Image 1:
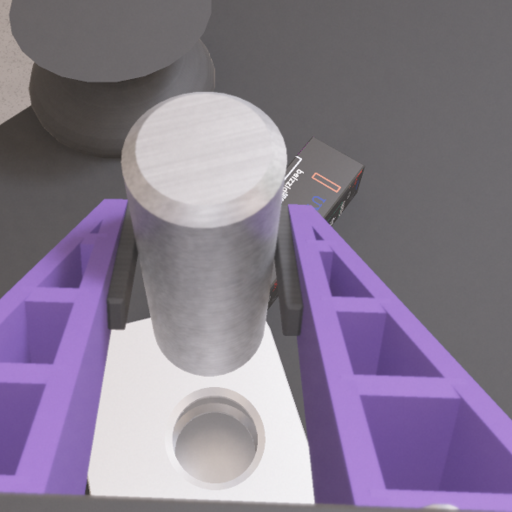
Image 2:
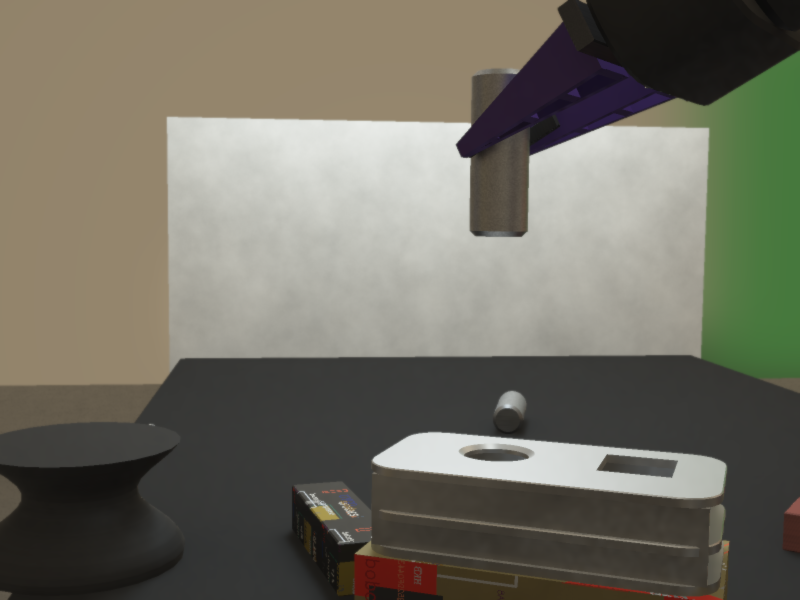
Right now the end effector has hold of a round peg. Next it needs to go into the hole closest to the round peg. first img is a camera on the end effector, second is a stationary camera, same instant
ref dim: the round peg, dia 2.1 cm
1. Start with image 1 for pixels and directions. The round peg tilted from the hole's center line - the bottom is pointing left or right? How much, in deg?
0 degrees
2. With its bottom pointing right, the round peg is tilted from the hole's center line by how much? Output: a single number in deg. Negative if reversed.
0
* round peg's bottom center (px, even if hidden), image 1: [209, 325]
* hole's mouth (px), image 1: [214, 436]
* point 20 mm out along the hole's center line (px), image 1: [214, 416]
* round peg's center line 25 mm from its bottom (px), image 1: [207, 266]
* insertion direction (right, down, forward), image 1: [0.03, 0.55, 0.84]
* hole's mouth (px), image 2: [496, 452]
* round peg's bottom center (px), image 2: [498, 236]
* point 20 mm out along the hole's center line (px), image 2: [497, 398]
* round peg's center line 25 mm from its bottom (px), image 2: [499, 166]
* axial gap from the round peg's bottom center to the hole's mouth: 79 mm
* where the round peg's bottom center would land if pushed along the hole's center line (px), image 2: [494, 452]
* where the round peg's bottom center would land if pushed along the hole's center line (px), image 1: [211, 435]
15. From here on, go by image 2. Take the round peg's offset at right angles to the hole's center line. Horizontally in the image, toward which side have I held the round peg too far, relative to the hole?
The left.
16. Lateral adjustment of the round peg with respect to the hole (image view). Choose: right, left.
Right
